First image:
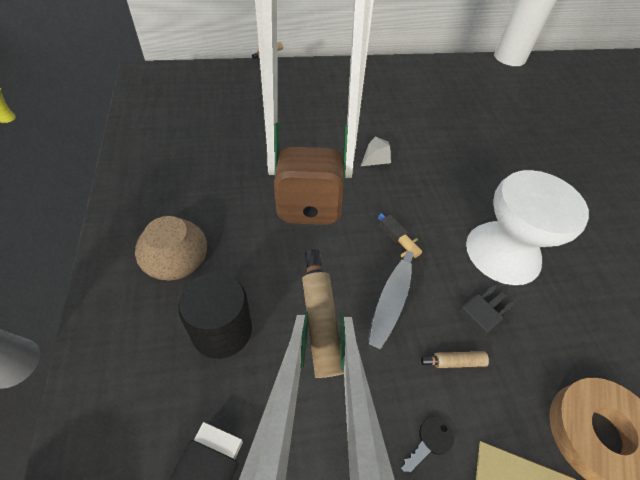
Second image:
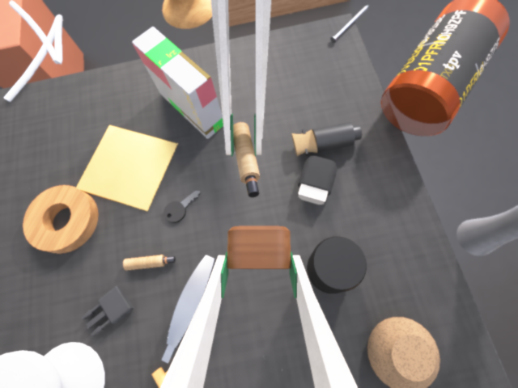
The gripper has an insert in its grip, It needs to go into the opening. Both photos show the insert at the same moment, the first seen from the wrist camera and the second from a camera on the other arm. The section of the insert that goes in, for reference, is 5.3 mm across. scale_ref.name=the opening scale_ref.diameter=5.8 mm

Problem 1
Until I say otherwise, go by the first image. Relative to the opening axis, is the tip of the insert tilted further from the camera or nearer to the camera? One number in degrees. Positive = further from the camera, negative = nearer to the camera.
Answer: -17

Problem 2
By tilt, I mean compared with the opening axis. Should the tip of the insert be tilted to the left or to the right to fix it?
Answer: The tip should be tilted to the right.

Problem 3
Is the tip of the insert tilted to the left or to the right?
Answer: The tip is tilted to the left.

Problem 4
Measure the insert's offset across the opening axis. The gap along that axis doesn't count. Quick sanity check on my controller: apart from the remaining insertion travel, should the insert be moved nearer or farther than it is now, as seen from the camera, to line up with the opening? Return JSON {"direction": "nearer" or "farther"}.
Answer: {"direction": "nearer"}

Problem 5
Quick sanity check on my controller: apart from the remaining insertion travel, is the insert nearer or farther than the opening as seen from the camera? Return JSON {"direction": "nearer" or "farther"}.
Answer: {"direction": "farther"}
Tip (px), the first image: [312, 252]
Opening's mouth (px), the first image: [310, 211]
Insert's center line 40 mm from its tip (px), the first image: [329, 370]
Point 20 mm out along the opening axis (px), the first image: [306, 252]
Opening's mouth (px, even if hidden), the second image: [257, 231]
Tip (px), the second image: [253, 194]
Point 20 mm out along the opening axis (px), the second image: [257, 187]
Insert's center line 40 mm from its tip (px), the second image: [240, 130]
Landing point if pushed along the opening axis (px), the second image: [253, 232]
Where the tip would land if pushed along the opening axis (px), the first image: [314, 217]

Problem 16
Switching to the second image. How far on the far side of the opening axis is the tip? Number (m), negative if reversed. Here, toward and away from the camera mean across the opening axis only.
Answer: 0.003

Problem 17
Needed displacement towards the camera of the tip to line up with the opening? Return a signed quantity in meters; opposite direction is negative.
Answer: 0.003
